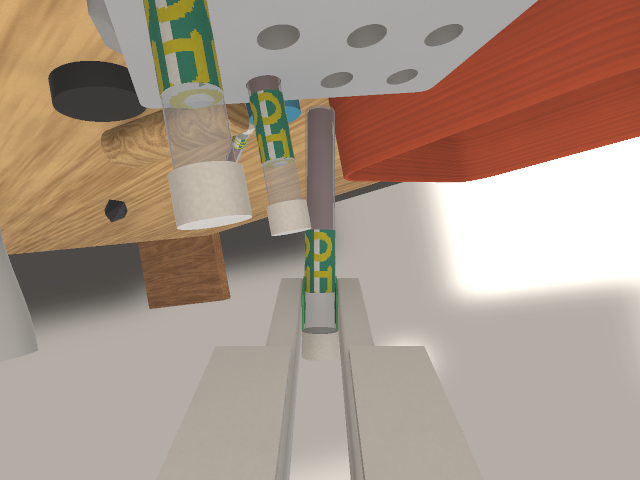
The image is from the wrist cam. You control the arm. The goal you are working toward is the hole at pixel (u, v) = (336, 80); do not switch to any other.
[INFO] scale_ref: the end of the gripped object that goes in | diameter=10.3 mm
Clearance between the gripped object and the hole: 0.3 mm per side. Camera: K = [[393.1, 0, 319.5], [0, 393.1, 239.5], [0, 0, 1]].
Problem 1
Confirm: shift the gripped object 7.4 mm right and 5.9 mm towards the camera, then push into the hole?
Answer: Not yet. Tilt the gripped object's rear end 11 degrees right, pivoting on its tip. Then make that move, and guide it straight in.

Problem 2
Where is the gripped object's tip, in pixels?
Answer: [319, 109]

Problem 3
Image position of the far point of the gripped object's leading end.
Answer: [321, 114]

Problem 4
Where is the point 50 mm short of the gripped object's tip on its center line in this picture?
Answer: [319, 255]

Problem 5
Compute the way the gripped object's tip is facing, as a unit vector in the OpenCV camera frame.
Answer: [0.00, -1.00, 0.03]

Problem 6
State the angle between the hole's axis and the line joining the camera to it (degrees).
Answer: 67 degrees

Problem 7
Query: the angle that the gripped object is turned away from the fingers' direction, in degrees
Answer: 70 degrees

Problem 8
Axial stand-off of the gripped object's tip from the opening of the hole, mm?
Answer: 6.2 mm

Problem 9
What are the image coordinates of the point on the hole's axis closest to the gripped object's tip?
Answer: [340, 98]

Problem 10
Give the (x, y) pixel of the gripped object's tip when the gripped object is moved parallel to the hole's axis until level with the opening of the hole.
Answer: [316, 92]
